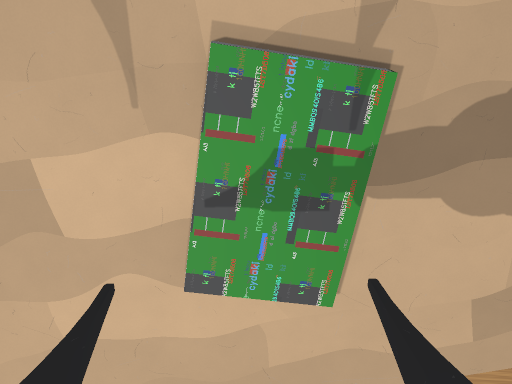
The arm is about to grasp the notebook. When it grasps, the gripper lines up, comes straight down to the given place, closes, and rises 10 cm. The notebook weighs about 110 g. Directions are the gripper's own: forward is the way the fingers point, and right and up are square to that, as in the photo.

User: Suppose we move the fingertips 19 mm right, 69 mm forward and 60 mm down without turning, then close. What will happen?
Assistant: A finger catches its edge, and pushes it aside.

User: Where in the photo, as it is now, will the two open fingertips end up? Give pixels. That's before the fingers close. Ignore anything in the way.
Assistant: (191, 299) and (357, 296)

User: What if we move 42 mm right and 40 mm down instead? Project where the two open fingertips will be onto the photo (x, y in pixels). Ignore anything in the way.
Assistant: (225, 361) and (453, 356)
